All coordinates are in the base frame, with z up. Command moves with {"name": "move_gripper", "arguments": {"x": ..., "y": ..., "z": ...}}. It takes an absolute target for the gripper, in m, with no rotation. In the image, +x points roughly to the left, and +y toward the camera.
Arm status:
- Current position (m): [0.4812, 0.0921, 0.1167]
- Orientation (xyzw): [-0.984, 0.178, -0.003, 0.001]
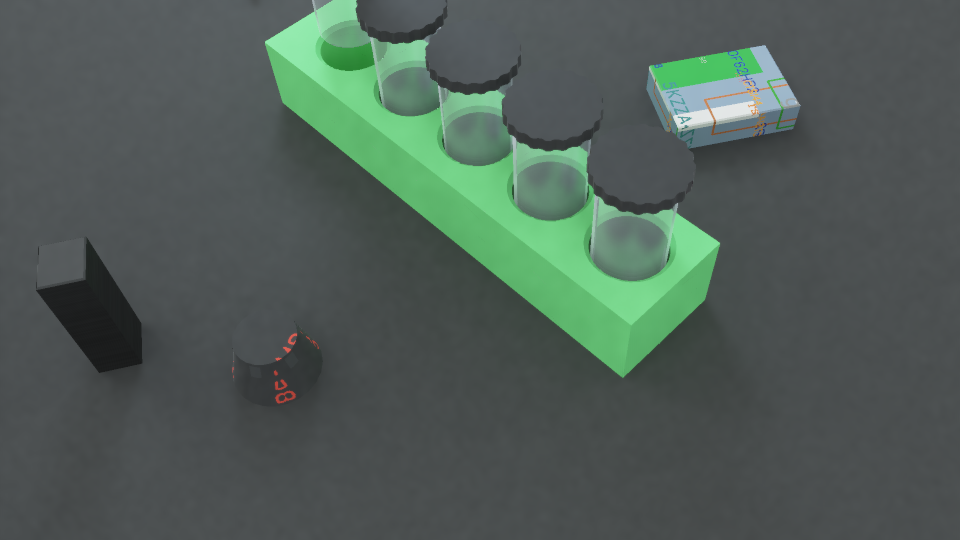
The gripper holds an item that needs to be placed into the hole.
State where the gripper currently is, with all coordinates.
[0.4812, 0.0921, 0.1167]
